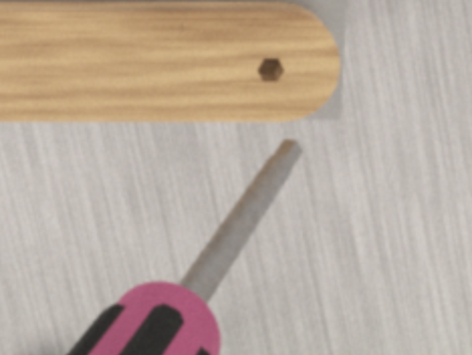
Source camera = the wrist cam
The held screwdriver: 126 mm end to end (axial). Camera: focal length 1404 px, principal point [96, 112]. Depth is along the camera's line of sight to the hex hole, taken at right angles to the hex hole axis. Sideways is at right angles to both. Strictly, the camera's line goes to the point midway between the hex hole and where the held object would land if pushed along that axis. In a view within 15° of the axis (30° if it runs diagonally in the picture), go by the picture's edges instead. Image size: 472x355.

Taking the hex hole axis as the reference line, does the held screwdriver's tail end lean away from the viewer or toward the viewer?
toward

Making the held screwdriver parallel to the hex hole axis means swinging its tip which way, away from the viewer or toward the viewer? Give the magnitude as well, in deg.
9 degrees toward

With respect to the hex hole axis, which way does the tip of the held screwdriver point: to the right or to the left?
right

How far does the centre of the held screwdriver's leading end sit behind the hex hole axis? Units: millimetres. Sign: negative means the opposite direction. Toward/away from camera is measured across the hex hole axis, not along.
10.0

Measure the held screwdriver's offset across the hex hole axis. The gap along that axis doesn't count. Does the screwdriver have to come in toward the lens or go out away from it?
in

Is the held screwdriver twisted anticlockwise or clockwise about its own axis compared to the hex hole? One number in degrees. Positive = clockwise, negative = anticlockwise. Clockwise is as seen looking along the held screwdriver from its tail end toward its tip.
0
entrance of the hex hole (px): [270, 70]
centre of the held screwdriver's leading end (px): [290, 149]
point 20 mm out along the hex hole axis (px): [286, 102]
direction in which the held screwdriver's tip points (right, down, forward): [0.31, -0.24, 0.92]
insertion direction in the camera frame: [0.00, -0.28, 0.96]
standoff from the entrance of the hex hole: 12.3 mm
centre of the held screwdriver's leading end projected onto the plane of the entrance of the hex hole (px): [280, 128]
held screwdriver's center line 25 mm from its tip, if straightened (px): [313, 202]
